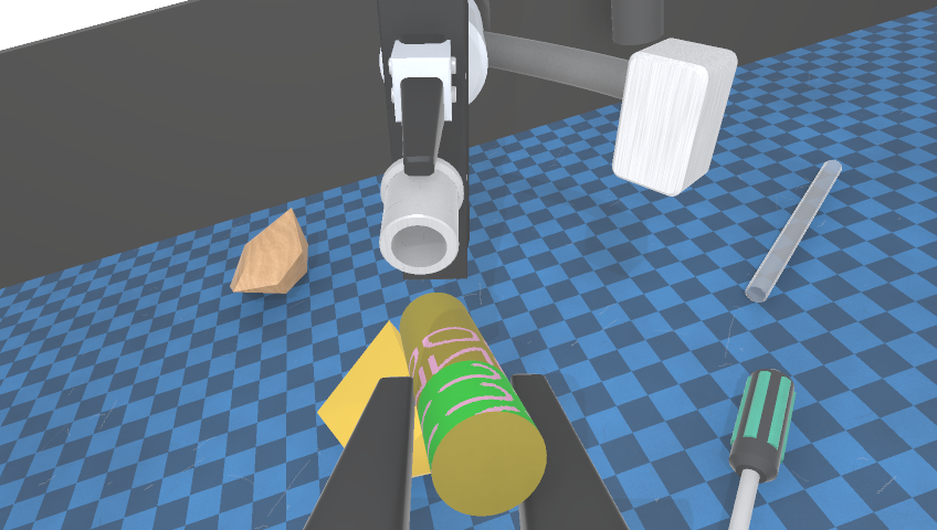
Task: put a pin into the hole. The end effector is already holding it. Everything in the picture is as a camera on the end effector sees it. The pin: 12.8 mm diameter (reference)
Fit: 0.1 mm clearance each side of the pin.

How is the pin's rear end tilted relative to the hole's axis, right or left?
Right
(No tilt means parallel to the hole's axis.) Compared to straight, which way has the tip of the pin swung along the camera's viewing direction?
Away from the camera
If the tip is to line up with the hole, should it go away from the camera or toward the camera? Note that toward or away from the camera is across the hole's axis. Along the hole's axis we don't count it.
Away
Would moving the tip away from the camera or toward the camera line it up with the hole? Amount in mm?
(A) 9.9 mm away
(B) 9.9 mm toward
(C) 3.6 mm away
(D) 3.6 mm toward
A
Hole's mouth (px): x=419, y=247
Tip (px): x=435, y=326
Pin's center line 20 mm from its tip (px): x=453, y=373
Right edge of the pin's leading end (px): x=469, y=326
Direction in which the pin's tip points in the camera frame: [-0.19, -0.25, 0.95]
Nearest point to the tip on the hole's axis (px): x=412, y=359
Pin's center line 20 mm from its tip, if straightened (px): x=432, y=424
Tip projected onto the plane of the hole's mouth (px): x=438, y=214
